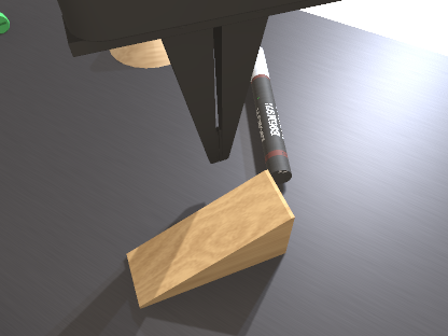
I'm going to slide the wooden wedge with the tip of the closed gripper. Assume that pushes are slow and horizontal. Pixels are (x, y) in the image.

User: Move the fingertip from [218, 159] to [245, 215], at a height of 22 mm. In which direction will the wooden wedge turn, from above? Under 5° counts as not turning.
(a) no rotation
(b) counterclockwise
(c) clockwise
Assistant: c
